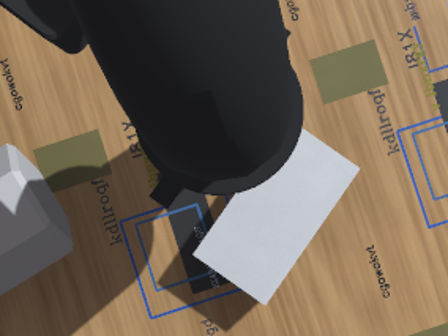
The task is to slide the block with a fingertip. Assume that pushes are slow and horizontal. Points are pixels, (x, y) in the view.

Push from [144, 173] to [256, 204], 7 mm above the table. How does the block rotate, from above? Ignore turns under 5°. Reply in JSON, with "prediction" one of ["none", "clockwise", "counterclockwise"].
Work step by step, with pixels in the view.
In the view, it goes mostly right.
The center of mass is at [275, 210].
The push's line passes through the center of mass.
Pushing right, through the center of mass, slides it with almost no turn.
Answer: {"prediction": "none"}
